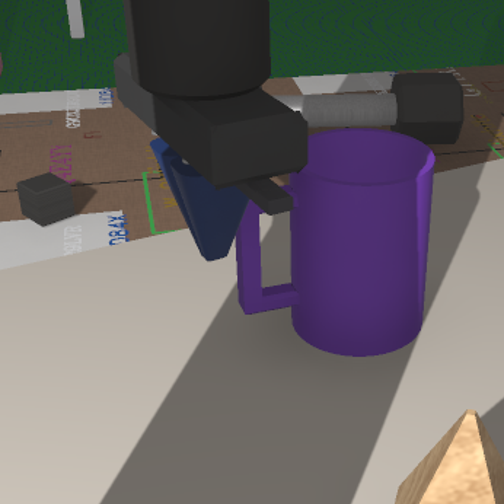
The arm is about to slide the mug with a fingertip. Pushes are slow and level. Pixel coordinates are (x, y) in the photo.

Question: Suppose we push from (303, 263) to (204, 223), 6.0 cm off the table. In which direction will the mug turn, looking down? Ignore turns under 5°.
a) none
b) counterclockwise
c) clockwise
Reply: c
